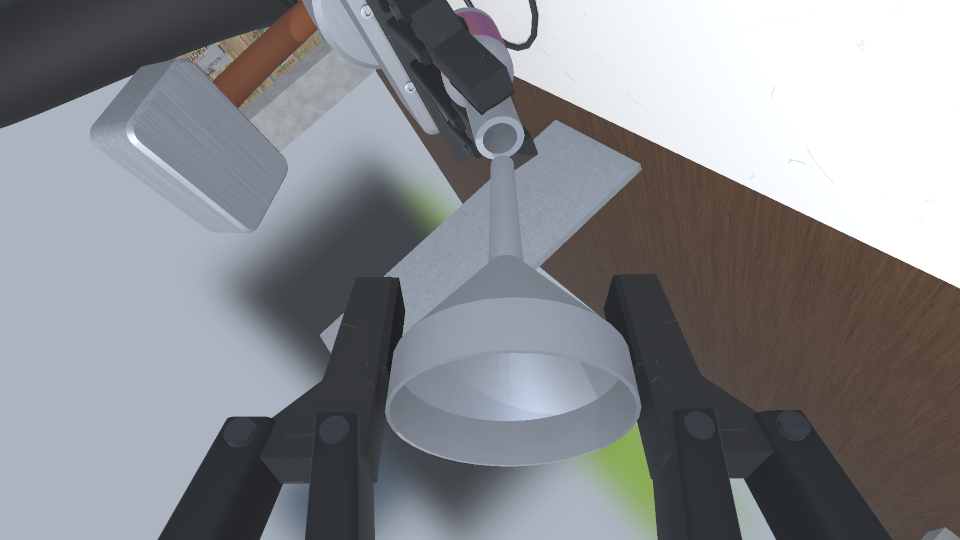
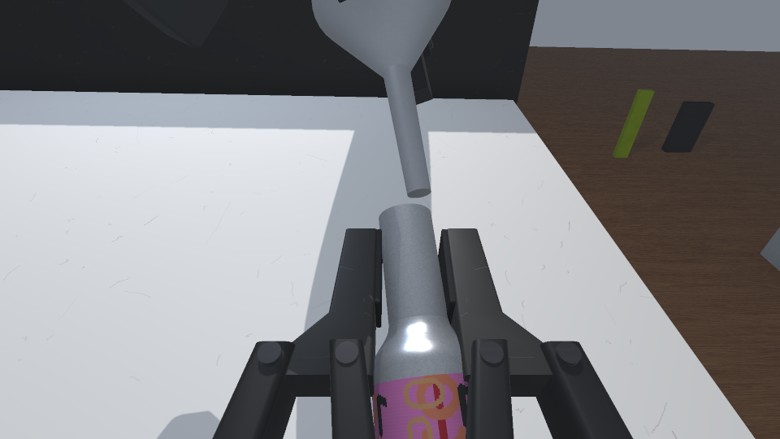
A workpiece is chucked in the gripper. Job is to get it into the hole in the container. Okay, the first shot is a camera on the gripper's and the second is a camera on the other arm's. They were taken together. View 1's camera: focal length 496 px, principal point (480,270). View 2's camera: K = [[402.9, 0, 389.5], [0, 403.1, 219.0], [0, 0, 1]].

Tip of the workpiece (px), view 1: (502,164)
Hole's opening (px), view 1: (500,138)
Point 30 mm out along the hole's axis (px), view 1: (523,206)
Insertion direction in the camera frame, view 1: [-0.16, -0.73, 0.67]
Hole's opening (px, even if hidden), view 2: (404,216)
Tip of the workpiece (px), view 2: (419,193)
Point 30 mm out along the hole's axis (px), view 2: (393,129)
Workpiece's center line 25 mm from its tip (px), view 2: (404,114)
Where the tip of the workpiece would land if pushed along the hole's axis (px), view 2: (422,211)
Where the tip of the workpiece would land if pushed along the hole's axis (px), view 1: (498,153)
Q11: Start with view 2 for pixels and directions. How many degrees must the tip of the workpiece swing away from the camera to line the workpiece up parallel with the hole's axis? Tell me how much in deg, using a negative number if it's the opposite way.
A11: -9
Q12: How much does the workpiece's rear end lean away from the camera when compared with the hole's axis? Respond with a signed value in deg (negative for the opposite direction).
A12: -9
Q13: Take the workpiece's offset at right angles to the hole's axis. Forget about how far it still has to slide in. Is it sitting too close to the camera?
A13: Yes
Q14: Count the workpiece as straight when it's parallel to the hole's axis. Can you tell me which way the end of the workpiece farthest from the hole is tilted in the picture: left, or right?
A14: Left
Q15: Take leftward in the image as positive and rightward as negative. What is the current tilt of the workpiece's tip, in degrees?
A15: -2°
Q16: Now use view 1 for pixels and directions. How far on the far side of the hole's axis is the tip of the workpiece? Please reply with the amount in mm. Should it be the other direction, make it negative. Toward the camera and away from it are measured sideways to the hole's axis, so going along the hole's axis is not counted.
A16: 4.7
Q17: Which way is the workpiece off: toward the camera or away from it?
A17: Away from the camera, 4.7 mm.
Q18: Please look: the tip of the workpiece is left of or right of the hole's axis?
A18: Left
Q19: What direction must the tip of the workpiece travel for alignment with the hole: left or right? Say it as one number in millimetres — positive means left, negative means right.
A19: -1.8
